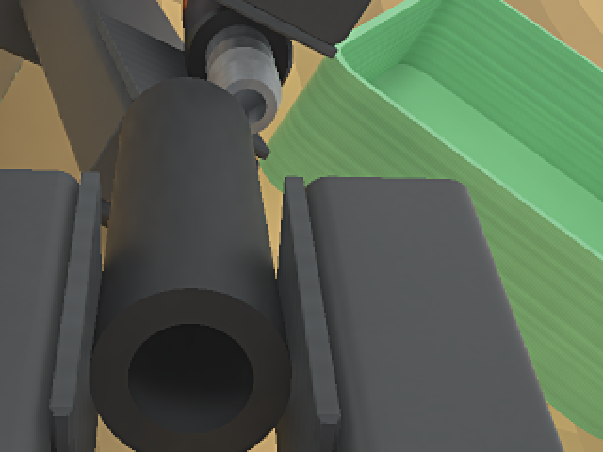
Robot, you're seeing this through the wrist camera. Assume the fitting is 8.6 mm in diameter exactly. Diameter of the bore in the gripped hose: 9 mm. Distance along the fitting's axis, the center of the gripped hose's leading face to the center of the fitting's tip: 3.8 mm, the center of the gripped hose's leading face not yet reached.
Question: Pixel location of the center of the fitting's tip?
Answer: [247, 106]
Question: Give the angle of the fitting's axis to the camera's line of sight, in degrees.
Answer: 19°
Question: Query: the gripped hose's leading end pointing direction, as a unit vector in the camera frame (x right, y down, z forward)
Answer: [0.03, -0.31, 0.95]
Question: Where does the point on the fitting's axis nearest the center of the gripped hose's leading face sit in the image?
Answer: [249, 117]
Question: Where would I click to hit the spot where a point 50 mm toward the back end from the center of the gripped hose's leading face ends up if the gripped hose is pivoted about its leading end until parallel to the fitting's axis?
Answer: [189, 375]
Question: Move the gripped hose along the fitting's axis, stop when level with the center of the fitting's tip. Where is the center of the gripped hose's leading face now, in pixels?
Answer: [185, 127]
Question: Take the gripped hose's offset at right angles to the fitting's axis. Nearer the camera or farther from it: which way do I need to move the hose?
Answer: Nearer the camera.
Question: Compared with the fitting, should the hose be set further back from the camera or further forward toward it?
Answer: Further forward
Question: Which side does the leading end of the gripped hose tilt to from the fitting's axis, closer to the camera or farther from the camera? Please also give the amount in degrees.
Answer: 0°
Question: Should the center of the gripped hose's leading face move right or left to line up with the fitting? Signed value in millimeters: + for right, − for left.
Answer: 7
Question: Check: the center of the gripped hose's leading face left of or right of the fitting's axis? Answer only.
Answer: left
